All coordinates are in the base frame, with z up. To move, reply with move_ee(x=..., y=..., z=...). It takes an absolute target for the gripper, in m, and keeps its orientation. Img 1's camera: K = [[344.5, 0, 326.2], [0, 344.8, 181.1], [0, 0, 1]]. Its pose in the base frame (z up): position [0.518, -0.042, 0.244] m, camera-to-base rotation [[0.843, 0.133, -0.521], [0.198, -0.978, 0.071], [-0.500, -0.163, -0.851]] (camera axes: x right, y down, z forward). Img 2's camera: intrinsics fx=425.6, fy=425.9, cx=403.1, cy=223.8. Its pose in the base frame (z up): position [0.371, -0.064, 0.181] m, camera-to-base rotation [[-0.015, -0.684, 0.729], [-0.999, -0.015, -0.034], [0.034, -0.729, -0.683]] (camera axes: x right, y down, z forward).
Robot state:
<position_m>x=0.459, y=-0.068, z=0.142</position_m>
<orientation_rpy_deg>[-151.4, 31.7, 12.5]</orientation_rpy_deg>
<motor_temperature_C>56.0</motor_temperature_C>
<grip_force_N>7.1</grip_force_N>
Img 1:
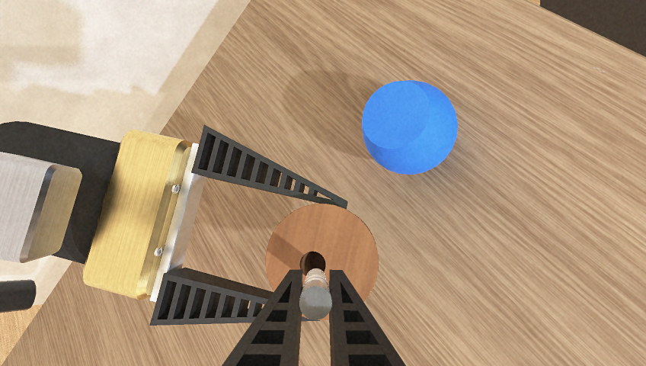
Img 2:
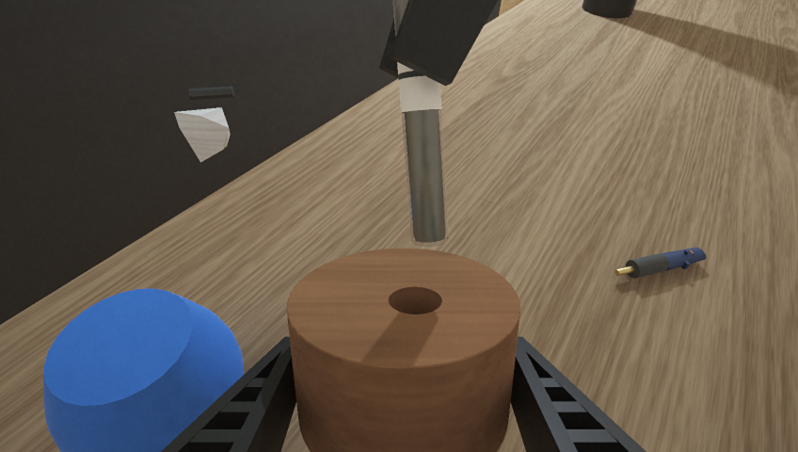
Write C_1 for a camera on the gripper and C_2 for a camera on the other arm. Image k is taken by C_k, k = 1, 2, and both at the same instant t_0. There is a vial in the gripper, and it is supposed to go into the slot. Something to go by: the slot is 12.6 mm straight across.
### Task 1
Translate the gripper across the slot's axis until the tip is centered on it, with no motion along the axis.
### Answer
move_ee(x=0.455, y=-0.064, z=0.144)
